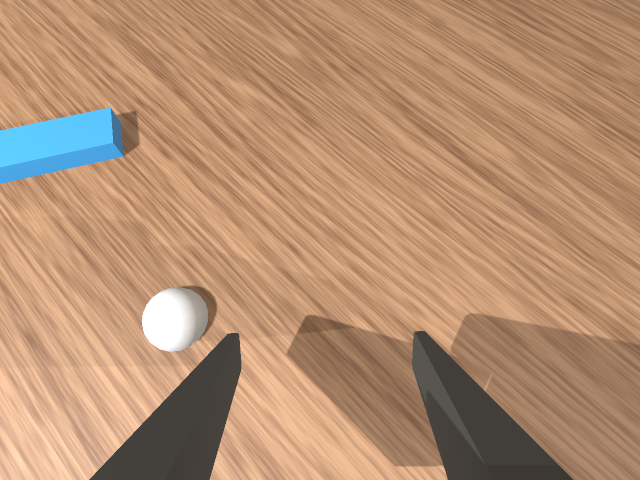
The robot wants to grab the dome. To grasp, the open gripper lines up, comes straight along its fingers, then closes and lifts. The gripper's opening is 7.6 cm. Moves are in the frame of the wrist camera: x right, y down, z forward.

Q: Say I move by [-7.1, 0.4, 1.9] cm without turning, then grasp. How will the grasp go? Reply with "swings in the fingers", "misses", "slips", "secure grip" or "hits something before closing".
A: misses

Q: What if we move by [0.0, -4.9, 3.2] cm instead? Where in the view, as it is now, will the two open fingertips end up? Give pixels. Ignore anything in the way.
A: [252, 238] and [398, 236]
